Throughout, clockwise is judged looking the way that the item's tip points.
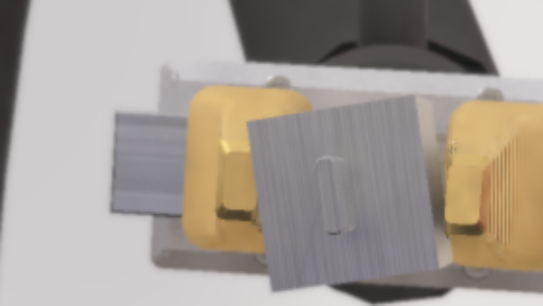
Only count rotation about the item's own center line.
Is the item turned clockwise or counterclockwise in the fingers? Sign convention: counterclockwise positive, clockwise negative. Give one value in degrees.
-12
